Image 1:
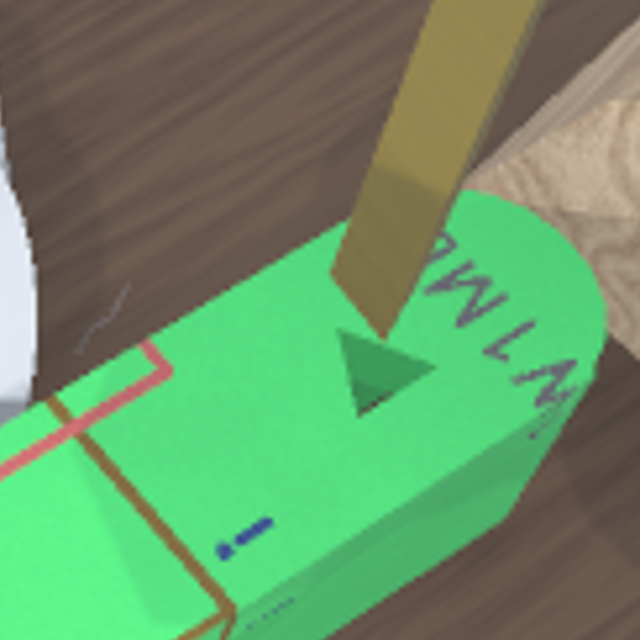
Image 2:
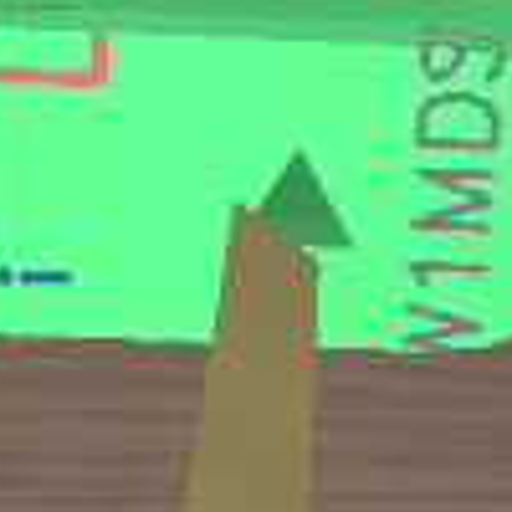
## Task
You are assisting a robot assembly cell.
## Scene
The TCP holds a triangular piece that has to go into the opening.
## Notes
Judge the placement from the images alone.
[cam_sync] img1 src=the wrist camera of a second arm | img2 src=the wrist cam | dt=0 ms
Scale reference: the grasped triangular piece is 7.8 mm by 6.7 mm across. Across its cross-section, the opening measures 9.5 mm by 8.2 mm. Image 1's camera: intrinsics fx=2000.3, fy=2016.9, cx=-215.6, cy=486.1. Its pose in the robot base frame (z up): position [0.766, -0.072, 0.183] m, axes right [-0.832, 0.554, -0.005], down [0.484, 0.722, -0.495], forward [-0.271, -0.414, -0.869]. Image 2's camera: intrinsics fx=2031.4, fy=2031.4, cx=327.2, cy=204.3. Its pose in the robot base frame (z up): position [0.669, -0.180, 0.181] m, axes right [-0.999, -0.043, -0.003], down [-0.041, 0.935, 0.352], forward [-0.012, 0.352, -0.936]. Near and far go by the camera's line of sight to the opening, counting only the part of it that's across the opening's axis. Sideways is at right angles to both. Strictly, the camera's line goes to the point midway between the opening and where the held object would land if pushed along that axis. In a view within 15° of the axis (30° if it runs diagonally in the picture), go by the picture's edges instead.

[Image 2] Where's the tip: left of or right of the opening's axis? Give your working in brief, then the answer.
Tip at (257, 251), opening at (296, 213)
Gap along the axis ≈ 11.5 mm
Pushed straight in, it lands at (263, 196)
Its miss has a component of 34.4 px left
Scale that way ≈ 12.91 px/mm
Offset = 34.4 / 12.91 = 2.7 mm
Answer: Left
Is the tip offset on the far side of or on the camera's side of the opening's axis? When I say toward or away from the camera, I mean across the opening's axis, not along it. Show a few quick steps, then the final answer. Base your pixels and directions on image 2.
Image 2: tip at (257, 251), opening at (296, 213)
Image 1: tip at (378, 298), opening at (377, 370)
Let g be the gap along the axis, d the offset away from image 2's camera, and s the offset to the right in image 2
s ≈ -2.7 mm
In image 2 it looks 2.9 mm out along the axis: 0.36 g + 0.93 d + 0.02 s = 2.9
In image 1 it looks 5.4 mm out along the axis: 0.59 g - 0.4 d + 0.7 s = 5.4
Solving: g = 11.5 mm, d = -1.3 mm
Answer: Camera's side
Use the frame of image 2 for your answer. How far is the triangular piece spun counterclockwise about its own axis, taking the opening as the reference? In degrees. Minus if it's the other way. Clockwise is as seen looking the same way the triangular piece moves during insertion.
+24
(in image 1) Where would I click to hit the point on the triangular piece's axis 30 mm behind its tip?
(483, 51)
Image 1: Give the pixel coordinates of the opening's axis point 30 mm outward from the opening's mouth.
(478, 151)
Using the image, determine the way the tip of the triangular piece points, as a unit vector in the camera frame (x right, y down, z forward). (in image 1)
[0.01, 0.49, 0.87]
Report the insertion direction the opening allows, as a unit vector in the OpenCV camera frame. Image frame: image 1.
[0.01, 0.49, 0.87]
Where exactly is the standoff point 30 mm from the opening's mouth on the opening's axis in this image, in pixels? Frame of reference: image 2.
(288, 381)
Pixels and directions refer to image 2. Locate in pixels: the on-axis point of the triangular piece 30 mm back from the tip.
(235, 444)
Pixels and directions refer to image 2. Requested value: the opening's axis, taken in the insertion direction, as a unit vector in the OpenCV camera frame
[0.00, -0.35, 0.94]
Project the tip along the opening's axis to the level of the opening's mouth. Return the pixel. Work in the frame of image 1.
(345, 373)
